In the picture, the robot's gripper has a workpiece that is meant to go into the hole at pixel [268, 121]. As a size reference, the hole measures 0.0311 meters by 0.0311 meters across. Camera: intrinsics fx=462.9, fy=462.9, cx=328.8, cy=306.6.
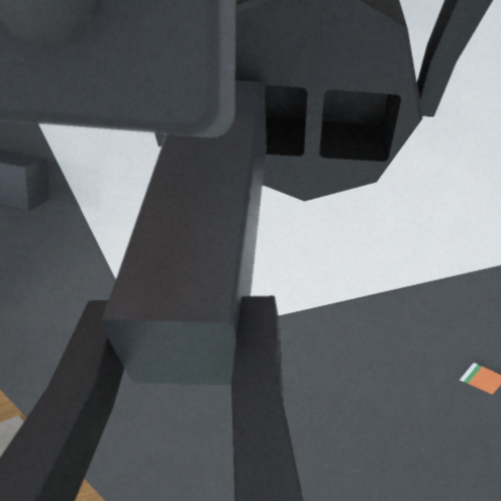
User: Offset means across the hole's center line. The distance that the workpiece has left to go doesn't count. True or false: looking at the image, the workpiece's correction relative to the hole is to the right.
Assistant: True
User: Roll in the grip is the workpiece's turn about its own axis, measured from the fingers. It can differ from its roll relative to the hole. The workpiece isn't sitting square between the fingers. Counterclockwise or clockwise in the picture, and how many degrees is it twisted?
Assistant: Clockwise, 5°
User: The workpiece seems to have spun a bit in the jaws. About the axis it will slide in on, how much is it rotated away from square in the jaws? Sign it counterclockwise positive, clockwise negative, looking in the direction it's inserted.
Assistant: -5°
